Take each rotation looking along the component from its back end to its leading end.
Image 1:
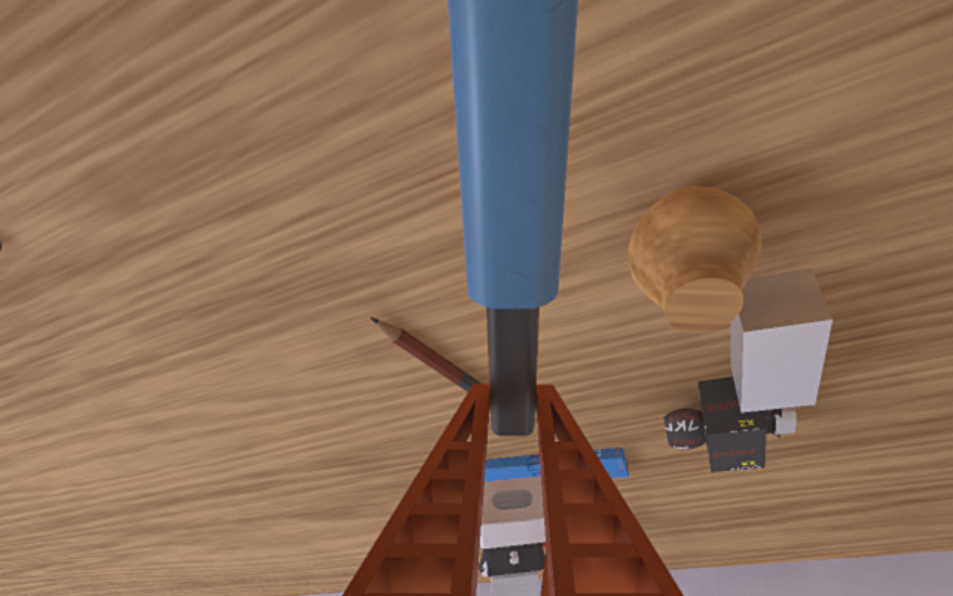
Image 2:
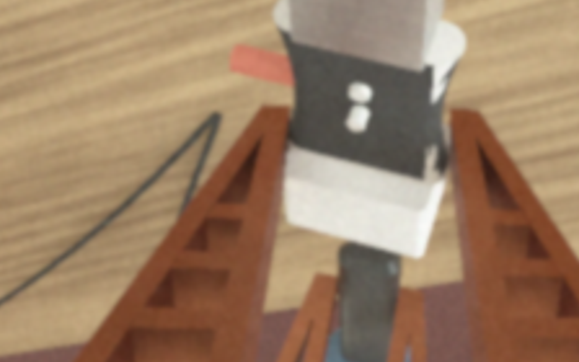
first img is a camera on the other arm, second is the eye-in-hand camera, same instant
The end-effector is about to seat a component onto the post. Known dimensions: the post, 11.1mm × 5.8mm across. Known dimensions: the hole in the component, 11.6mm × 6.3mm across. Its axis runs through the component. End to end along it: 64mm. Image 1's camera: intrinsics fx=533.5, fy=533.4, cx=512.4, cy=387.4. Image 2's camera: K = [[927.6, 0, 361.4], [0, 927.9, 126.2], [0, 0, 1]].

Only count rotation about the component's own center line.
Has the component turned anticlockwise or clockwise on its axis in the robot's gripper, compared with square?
clockwise
